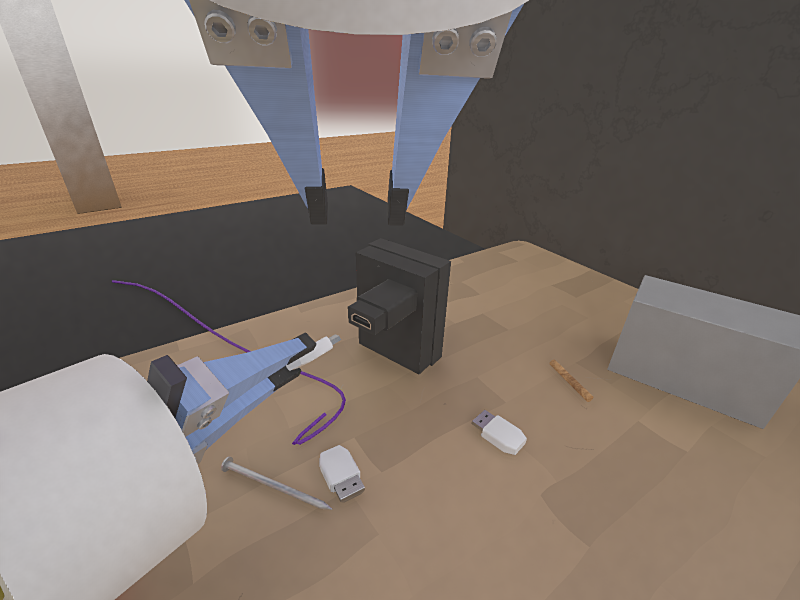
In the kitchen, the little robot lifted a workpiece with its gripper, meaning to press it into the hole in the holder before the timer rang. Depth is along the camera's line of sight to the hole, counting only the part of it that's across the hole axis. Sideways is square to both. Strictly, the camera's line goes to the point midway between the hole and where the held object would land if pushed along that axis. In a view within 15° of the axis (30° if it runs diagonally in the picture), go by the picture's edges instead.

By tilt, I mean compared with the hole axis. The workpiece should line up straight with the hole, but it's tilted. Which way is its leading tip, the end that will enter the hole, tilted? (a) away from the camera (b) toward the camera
a

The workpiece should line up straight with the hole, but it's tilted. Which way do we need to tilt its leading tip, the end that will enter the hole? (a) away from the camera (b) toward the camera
b

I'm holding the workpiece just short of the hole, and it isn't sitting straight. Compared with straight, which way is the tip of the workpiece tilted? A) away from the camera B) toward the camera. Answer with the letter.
A

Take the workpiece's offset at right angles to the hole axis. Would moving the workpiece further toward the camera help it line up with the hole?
Yes

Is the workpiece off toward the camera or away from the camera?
away from the camera

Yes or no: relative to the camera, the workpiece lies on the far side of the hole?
Yes

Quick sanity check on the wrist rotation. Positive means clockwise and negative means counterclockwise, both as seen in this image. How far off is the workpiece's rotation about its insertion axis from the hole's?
-41.8°

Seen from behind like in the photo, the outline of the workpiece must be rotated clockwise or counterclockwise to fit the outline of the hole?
clockwise

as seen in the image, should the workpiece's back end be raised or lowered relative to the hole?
it should be lowered.

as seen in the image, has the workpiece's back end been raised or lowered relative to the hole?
it's been raised.
